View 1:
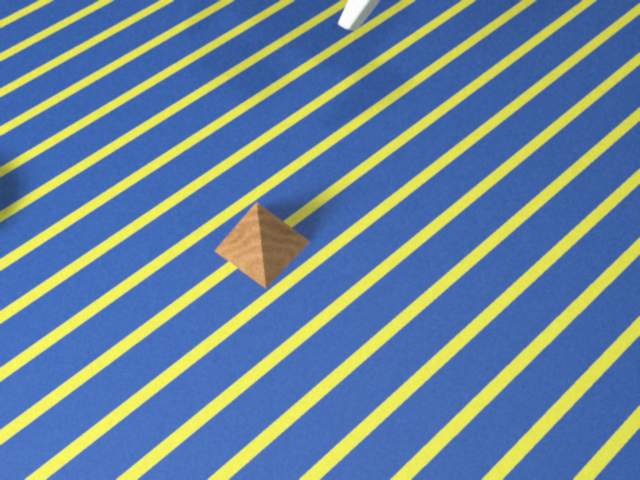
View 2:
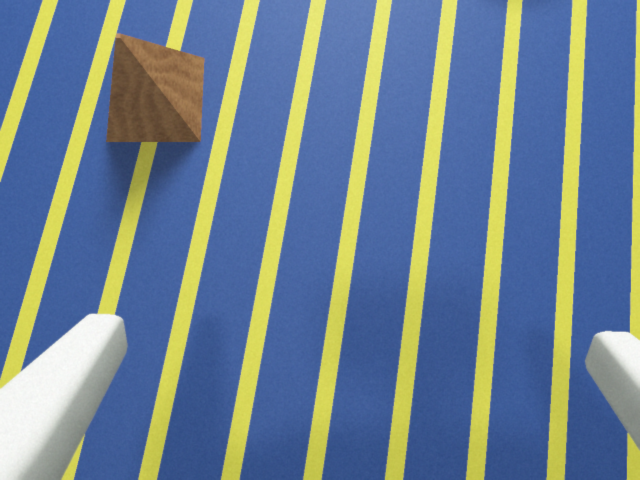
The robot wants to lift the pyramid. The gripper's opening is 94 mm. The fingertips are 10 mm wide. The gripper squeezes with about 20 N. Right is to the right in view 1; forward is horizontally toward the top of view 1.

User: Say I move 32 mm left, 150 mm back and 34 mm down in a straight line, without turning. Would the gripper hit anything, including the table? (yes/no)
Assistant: no
